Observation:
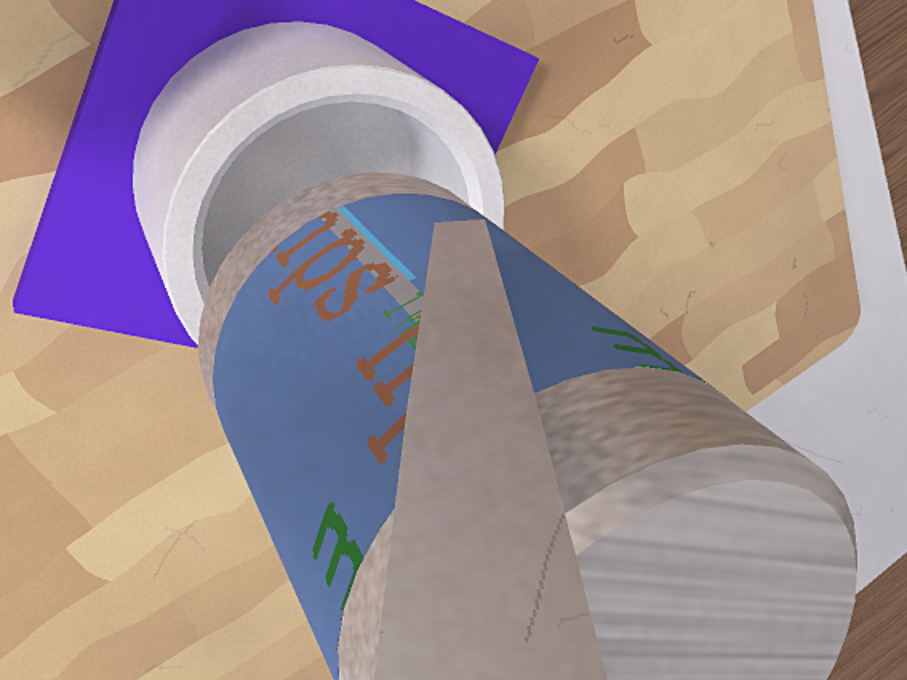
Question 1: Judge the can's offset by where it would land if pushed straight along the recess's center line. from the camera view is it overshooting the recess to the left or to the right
to the left
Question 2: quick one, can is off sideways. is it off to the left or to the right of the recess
to the left
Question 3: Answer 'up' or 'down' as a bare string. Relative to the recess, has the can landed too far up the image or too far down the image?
up
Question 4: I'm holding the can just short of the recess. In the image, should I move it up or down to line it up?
down
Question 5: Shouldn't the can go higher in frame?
No
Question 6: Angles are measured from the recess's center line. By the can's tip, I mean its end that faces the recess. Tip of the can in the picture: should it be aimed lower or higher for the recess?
higher
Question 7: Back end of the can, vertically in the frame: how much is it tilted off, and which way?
2°, up
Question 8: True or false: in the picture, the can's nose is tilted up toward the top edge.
False
